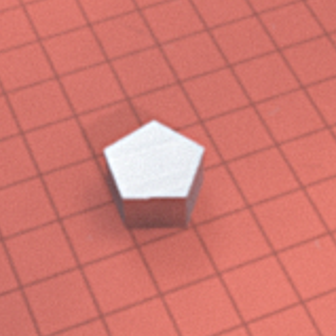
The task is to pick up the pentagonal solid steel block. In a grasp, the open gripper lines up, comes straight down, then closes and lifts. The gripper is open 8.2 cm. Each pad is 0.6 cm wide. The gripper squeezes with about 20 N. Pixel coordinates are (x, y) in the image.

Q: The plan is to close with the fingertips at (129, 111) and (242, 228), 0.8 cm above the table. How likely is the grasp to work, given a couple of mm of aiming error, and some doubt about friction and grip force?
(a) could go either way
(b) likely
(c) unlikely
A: a
